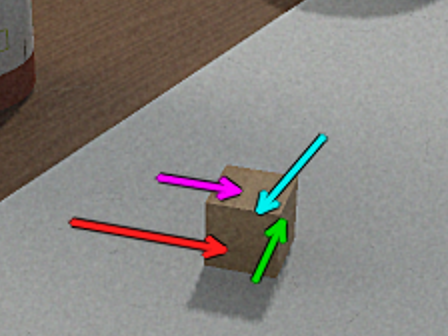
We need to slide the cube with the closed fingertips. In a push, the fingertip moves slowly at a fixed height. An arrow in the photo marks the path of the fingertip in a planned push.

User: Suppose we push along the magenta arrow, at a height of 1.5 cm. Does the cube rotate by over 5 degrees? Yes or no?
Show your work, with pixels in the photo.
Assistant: The push goes from [160, 177] to [237, 190].
In the photo, it goes mostly right.
The center of mass is at [251, 220]. Projected to the push's height, it's at [251, 212].
The push's line passes above the center of mass.
Pushing right, above the center of mass, turns it clockwise.
Answer: Yes
